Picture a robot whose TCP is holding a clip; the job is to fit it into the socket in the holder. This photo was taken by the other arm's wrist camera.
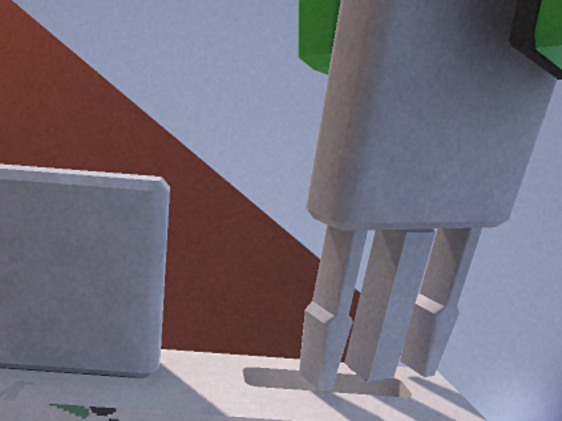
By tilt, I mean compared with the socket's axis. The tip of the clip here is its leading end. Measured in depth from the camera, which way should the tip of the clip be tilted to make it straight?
Toward the camera
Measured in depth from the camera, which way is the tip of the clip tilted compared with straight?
Away from the camera
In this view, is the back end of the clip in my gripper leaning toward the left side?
No
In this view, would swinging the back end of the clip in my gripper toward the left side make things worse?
No
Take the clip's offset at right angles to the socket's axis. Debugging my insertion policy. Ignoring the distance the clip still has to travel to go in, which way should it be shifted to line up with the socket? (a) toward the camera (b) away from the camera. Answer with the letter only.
a
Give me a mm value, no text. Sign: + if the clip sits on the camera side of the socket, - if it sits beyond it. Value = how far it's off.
-1.9
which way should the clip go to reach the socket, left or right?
left
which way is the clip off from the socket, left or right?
right
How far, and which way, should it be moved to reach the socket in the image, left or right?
5.1 mm left
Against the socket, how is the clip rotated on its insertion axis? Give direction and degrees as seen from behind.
Anticlockwise 22°
